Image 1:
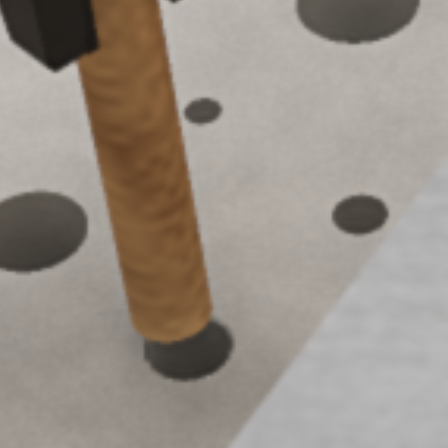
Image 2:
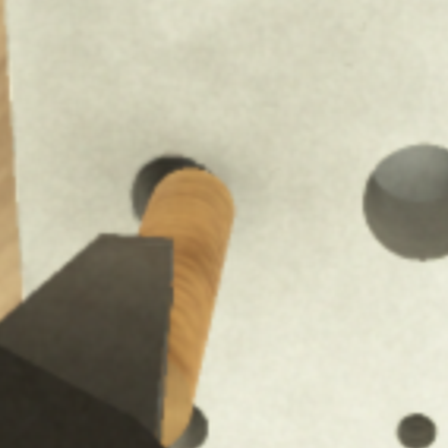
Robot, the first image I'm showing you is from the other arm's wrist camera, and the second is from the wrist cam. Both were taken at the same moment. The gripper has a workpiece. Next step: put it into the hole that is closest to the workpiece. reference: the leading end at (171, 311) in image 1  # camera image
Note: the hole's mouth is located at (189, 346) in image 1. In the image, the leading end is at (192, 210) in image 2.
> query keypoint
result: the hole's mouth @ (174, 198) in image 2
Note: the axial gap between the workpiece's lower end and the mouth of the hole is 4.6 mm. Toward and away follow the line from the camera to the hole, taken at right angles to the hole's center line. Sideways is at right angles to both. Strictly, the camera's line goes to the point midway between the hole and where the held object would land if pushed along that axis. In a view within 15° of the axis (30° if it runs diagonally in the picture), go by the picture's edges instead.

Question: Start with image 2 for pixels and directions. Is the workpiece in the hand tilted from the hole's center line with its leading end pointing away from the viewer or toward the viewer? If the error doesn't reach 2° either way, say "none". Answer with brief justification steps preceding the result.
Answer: Leading end at (192, 210)
20 mm back along its center line: (177, 257)
If it were straight, that would be at (174, 258)
The difference has a component of 2.0 px toward the viewer
At about 8.12 px/mm, that's 2.0 / 8.12 = 0.2 mm
Its tail end leans asin(0.2 / 20) = 1° that way, so its leading end points away from the viewer
Answer: none
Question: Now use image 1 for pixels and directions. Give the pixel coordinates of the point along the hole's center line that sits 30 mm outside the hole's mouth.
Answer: (162, 183)
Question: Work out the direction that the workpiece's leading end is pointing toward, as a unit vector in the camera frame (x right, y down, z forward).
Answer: [0.03, 0.73, 0.68]
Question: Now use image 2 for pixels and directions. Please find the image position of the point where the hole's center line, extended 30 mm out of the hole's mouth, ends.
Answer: (143, 271)
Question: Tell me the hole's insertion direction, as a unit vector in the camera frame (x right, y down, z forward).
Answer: [0.01, -0.39, 0.92]
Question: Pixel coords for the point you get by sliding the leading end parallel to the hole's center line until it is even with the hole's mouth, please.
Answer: (196, 200)
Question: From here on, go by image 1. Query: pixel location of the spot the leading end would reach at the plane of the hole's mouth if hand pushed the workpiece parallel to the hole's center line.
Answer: (175, 334)
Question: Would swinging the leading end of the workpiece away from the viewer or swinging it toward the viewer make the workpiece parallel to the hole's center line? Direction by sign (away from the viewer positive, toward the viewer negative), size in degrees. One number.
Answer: 1
